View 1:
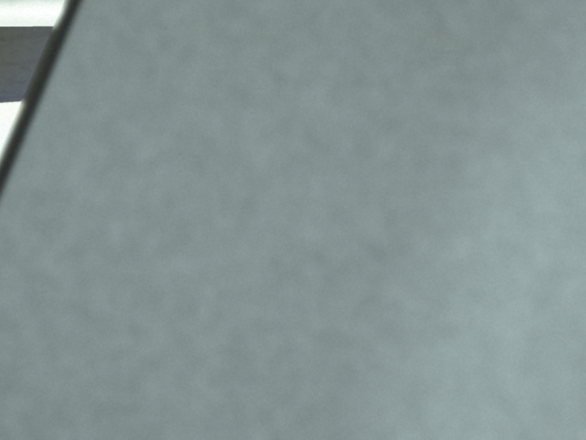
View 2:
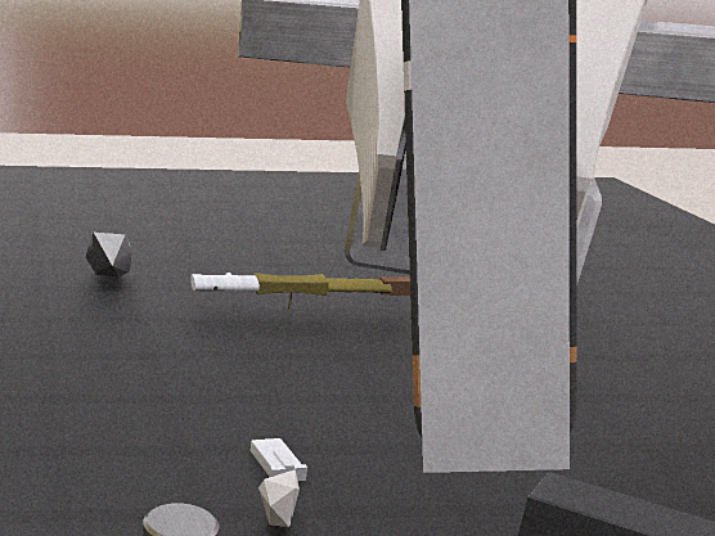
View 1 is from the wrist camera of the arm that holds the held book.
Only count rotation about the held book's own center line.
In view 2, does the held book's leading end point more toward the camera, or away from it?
Toward
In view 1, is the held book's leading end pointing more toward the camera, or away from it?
Away
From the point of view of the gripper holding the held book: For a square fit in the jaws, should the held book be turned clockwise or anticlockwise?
Anticlockwise
